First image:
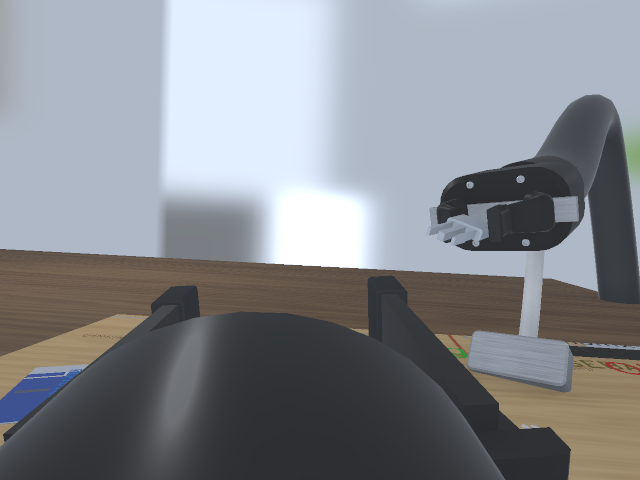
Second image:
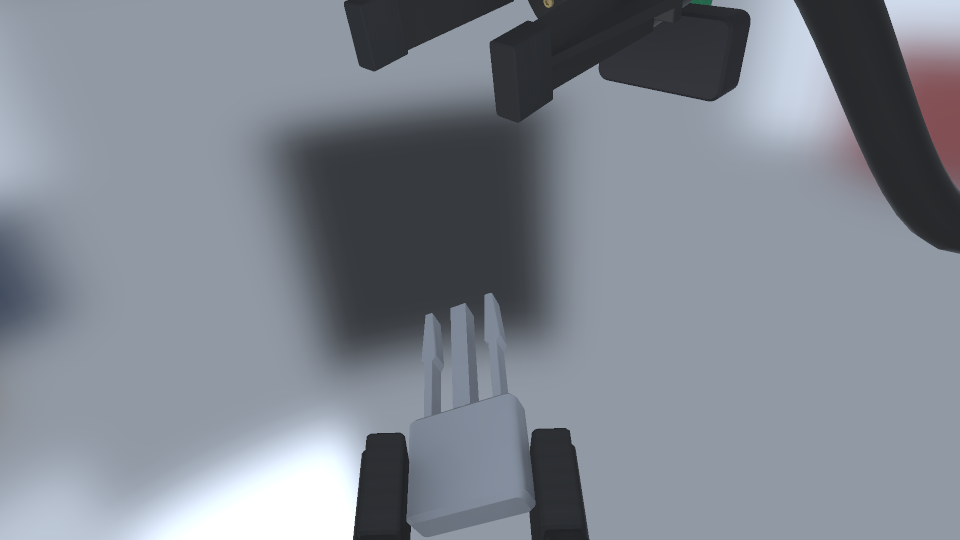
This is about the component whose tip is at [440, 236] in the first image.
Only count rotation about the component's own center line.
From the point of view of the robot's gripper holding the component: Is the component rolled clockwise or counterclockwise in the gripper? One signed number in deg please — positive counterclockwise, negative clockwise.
23

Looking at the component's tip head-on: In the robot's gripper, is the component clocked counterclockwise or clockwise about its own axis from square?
clockwise

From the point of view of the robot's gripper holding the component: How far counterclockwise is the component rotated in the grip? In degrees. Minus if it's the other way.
23

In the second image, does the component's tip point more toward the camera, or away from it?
away
